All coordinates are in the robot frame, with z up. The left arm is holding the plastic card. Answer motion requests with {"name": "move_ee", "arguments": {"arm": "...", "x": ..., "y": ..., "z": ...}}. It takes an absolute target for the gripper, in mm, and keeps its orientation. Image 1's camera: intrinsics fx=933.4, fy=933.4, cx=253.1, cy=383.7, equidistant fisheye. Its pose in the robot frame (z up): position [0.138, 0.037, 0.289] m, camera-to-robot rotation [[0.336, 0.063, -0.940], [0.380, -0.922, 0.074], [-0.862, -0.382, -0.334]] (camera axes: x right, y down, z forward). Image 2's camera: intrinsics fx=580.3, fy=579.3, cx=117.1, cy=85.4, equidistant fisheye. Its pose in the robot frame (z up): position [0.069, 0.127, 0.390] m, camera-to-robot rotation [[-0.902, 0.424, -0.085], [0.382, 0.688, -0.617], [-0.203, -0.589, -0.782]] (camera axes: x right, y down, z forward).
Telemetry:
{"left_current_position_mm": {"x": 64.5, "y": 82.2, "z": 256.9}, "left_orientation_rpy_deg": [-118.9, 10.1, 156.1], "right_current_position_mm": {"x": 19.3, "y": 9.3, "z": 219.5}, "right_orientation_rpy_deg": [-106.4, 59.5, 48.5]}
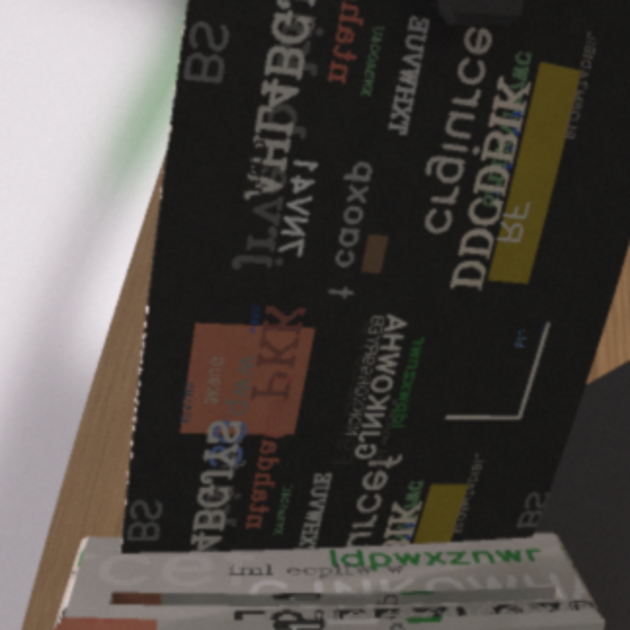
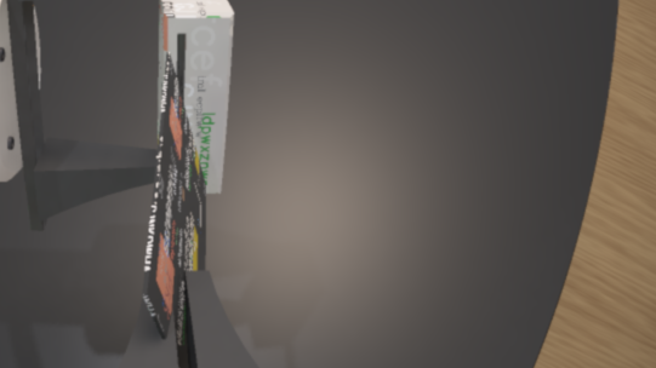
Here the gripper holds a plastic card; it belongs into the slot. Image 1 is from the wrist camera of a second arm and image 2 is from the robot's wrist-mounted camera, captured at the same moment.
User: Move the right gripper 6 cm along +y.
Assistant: {"name": "move_ee", "arguments": {"arm": "right", "x": 19.3, "y": 69.3, "z": 219.5}}
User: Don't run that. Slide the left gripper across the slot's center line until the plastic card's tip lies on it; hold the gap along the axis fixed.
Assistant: {"name": "move_ee", "arguments": {"arm": "left", "x": 66.6, "y": 81.1, "z": 257.7}}
